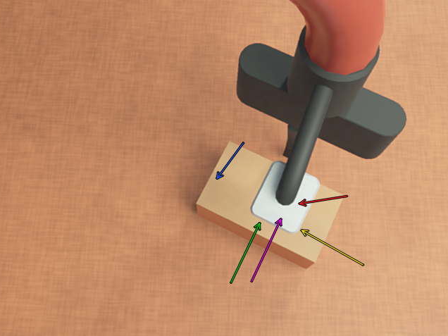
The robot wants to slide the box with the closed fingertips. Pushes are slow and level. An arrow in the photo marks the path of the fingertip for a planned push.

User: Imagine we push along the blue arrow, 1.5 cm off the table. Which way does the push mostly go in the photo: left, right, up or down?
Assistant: down

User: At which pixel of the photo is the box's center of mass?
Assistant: [268, 205]

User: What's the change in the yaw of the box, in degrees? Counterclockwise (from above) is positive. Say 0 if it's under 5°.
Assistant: 24
